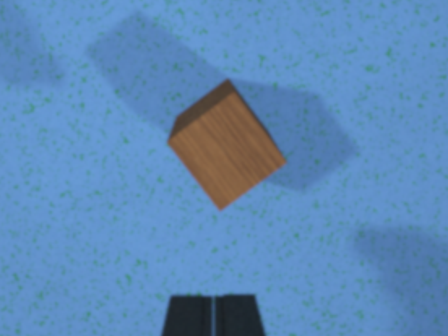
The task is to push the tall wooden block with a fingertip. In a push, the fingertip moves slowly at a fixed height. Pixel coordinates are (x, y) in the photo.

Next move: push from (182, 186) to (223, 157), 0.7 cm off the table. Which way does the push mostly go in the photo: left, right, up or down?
right

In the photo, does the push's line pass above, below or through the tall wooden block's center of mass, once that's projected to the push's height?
Below it

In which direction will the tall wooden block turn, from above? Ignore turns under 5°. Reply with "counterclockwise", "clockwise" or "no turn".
counterclockwise
